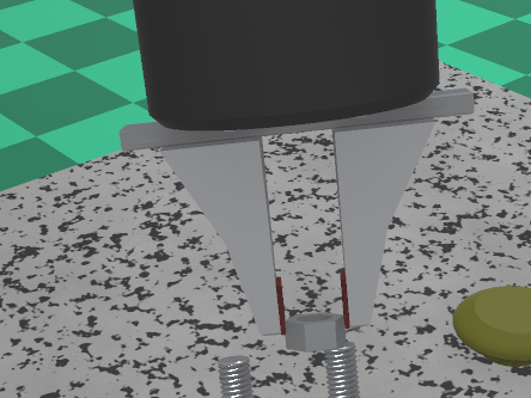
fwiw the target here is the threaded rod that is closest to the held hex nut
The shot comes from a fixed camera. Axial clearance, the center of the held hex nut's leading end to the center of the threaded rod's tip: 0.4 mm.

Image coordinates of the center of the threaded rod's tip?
(339, 344)
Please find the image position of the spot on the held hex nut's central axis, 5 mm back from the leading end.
(315, 329)
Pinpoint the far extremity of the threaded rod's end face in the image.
(338, 341)
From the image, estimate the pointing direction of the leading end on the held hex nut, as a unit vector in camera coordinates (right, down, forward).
[0.07, 0.96, 0.26]
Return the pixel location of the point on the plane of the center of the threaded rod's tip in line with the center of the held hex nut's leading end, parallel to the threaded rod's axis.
(316, 346)
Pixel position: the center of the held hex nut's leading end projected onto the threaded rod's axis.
(339, 343)
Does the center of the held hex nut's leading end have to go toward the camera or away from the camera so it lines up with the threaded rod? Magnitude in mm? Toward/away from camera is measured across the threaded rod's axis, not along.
0.1 mm toward
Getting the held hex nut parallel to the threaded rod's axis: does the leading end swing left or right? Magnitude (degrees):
2° right
